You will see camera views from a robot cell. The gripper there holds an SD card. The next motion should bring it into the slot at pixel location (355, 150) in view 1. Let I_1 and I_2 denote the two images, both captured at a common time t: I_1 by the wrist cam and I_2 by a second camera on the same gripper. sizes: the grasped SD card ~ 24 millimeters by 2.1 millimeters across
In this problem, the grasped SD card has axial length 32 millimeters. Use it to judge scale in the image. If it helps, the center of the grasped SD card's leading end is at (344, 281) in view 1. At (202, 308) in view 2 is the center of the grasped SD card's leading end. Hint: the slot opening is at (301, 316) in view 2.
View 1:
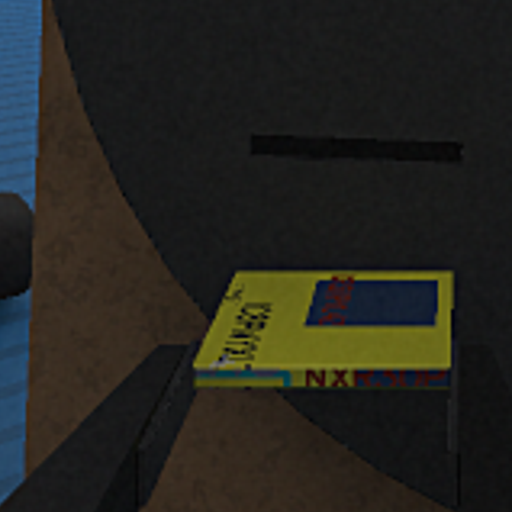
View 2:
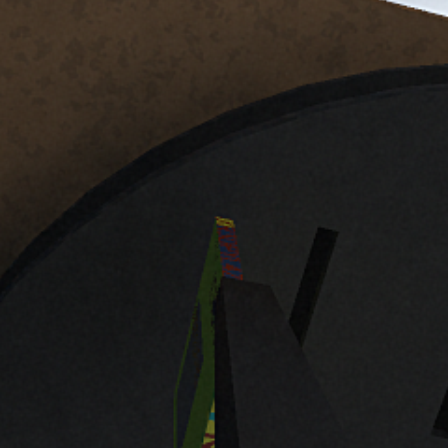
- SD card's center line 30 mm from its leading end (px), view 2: (210, 436)
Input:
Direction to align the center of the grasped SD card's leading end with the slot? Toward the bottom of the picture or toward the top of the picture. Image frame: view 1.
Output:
up
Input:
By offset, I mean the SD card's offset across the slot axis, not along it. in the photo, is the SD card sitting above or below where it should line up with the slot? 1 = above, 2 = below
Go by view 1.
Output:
2
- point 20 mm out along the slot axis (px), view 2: (322, 390)
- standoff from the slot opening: 5.8 mm
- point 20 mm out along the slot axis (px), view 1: (343, 190)
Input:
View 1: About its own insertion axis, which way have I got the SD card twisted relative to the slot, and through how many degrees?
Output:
Counterclockwise, through 2.3 degrees.
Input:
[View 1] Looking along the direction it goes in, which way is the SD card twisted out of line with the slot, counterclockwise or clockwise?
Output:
It's twisted 2.3° counterclockwise out of line.
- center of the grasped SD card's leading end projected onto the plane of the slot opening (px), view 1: (347, 267)
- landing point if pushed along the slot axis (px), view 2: (201, 290)
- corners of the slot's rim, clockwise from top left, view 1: (248, 134), (463, 142), (462, 166), (247, 158)
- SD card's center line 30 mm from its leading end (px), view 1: (323, 370)
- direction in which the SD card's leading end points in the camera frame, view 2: [0.00, -0.29, 0.96]
